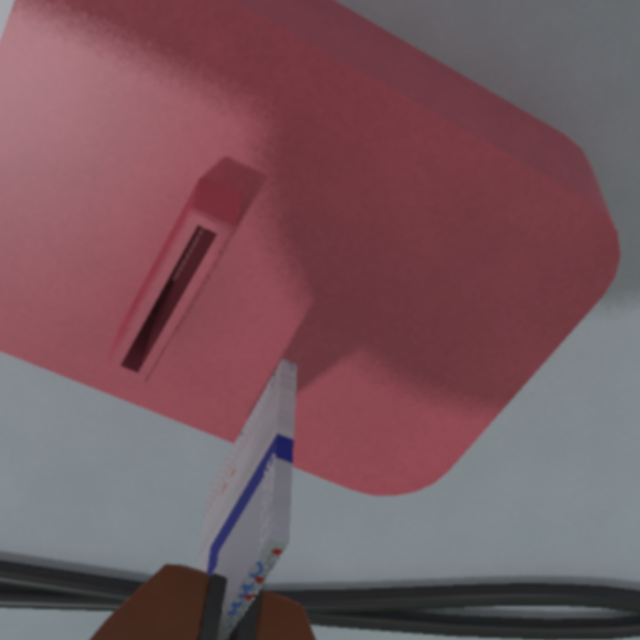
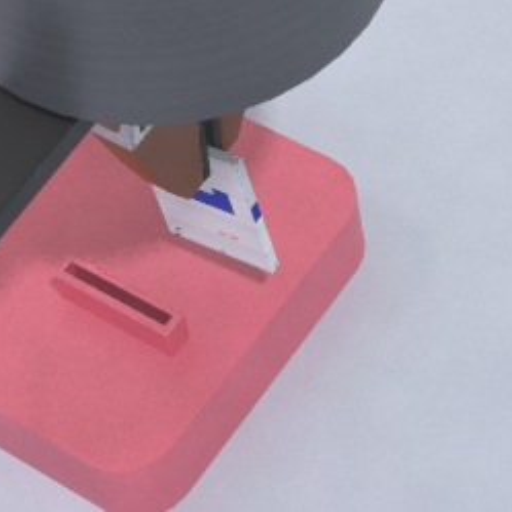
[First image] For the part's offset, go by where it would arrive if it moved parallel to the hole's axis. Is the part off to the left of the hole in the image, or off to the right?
It's off to the right.
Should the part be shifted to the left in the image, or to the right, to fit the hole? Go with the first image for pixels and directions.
It should be shifted to the left.
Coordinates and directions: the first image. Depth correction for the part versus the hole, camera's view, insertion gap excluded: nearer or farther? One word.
nearer
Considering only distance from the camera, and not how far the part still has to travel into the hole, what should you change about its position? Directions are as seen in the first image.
Move it closer to the camera
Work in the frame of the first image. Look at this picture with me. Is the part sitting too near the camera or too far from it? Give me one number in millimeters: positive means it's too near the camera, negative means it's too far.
-17 mm
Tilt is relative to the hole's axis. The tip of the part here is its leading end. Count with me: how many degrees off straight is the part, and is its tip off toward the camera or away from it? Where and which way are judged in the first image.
6 degrees, away from the camera.
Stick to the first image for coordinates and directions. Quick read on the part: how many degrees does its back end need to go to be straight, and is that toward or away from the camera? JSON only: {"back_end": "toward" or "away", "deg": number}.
{"back_end": "away", "deg": 6}
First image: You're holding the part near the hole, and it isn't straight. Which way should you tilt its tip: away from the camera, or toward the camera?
toward
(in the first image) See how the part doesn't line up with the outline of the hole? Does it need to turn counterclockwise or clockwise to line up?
clockwise
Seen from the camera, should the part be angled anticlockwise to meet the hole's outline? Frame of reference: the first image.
No
